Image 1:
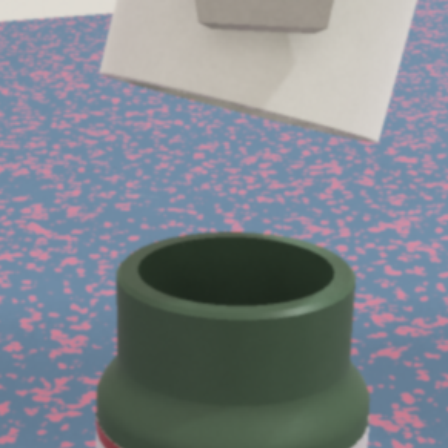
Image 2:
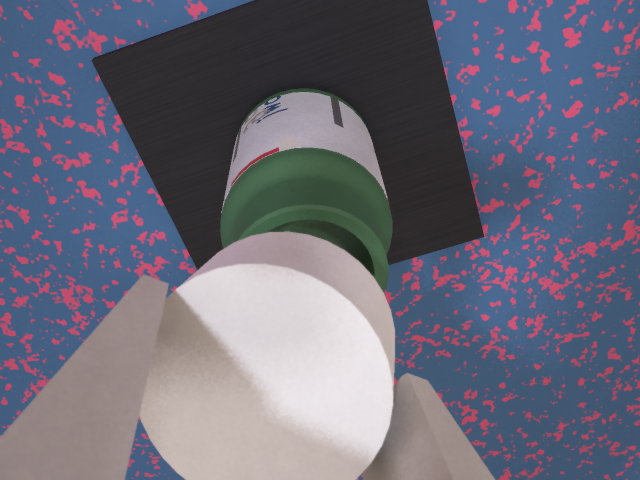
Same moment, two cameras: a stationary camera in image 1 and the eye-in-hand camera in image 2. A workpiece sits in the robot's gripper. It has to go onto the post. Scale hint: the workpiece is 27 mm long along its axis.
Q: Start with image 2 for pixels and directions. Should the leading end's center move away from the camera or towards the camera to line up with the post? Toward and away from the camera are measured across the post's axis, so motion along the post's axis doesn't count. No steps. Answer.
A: away
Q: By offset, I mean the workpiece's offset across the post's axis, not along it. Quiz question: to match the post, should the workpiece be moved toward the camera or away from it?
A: Away from it
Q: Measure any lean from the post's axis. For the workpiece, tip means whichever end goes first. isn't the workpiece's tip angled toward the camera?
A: no
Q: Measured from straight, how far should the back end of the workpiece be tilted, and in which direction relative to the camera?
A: 17.5°, away from the camera
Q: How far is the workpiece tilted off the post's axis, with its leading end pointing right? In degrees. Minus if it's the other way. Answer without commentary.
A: 9.0
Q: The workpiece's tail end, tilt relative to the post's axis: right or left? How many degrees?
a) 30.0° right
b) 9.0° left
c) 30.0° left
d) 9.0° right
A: b
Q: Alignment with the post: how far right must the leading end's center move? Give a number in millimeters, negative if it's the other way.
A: 5.3
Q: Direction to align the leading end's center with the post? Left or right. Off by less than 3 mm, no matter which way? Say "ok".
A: right
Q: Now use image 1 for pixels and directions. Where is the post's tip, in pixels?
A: (235,269)
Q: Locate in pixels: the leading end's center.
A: (238,109)
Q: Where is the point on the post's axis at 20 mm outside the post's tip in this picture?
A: (238,151)
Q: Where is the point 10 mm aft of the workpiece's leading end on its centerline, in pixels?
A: (253,47)
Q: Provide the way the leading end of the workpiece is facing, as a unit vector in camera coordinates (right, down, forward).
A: [-0.24, 0.95, 0.19]
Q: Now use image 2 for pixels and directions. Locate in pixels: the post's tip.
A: (308,277)
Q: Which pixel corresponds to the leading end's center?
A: (286,337)
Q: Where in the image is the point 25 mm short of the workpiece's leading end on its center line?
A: (261,388)
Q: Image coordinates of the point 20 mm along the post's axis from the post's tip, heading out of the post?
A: (310,327)
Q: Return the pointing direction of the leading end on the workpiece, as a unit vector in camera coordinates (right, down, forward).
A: [0.12, -0.22, 0.97]
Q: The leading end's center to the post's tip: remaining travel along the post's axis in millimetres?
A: 25.5 mm
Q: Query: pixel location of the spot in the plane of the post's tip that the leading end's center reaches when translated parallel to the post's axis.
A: (286,272)
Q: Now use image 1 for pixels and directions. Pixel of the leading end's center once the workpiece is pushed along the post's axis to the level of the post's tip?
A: (234,257)
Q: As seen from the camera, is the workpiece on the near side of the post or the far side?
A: far
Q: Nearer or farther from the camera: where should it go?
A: nearer
